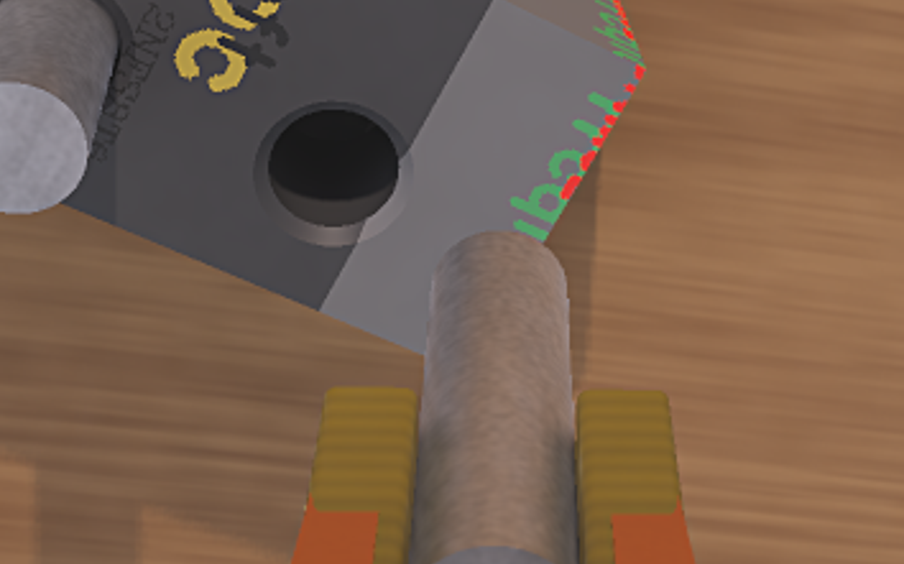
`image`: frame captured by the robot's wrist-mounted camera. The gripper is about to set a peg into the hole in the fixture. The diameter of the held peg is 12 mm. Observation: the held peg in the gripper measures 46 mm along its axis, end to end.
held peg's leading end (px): (499, 291)
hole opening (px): (333, 174)
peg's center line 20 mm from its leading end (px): (497, 411)
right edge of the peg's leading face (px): (566, 287)
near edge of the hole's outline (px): (327, 115)
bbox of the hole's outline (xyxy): [267, 114, 399, 233]
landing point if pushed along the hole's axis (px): (479, 173)
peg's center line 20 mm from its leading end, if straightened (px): (518, 410)
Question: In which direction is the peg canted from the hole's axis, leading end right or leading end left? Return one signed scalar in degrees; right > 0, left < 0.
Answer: 5
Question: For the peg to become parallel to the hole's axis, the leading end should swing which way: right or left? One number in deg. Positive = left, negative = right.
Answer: 5
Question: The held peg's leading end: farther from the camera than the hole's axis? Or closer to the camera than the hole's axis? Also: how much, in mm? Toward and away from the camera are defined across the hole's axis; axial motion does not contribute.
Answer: 1.2 mm farther
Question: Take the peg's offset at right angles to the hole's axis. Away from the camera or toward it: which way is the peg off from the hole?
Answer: away
